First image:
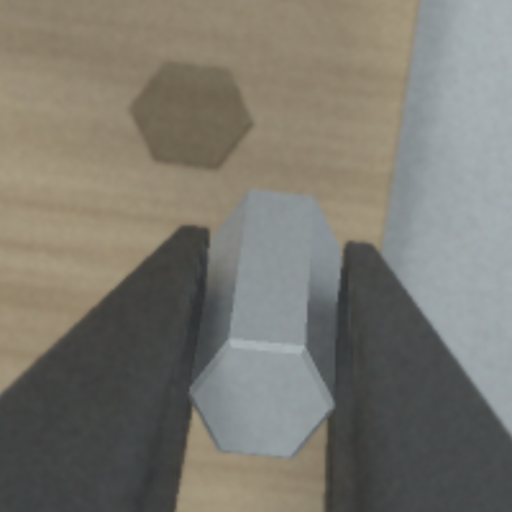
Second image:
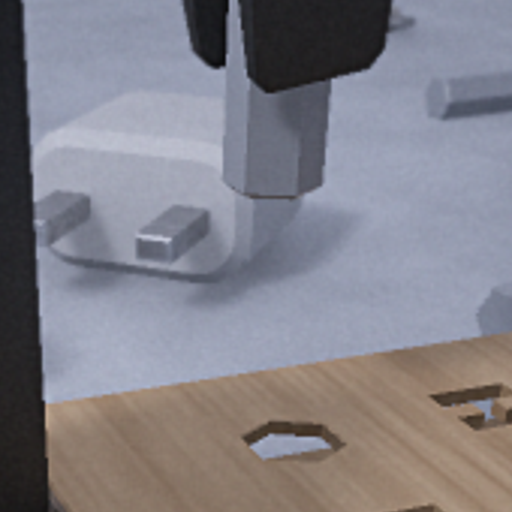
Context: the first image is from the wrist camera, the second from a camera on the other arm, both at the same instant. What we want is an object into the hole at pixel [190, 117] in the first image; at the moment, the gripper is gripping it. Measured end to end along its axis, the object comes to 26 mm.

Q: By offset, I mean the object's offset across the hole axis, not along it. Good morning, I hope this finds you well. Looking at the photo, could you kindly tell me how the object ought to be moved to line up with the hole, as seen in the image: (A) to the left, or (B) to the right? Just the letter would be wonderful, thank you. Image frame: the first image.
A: A

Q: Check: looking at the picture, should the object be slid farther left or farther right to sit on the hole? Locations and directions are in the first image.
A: Farther left

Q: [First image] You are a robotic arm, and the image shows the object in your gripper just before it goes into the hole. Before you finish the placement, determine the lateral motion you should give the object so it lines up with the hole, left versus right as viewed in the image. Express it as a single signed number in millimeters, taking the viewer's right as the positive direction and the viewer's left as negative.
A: -9.2 mm
